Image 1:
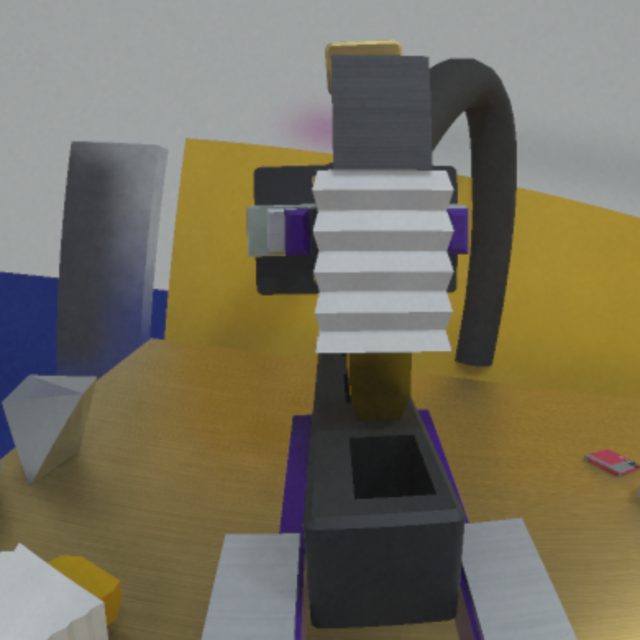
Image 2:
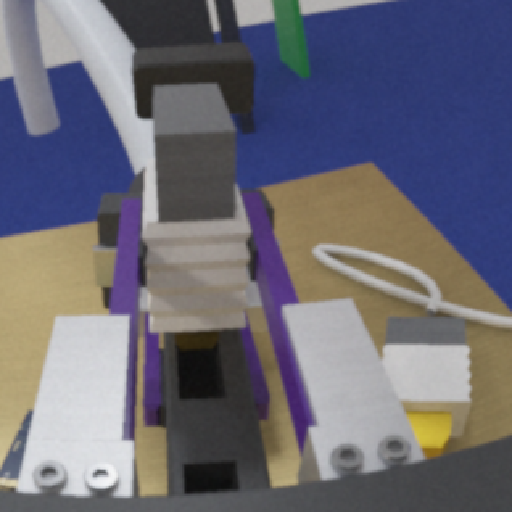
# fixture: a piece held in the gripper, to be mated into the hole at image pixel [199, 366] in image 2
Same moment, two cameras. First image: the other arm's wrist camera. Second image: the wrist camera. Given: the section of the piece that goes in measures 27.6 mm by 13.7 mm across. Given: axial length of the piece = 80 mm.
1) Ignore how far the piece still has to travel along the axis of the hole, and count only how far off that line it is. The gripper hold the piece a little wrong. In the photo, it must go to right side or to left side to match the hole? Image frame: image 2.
Right side
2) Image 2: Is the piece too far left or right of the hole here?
left
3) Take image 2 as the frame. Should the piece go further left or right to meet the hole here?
right
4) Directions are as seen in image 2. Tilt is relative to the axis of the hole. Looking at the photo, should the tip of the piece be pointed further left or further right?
It should be pointed further left.
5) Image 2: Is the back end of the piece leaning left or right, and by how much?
Left, 2°
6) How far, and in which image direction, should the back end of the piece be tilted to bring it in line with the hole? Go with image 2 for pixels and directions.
2° to the right
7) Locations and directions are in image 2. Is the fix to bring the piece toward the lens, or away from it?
Toward the lens, 18.0 mm.
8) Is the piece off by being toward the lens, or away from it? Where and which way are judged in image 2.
Away from the lens, 18.0 mm.
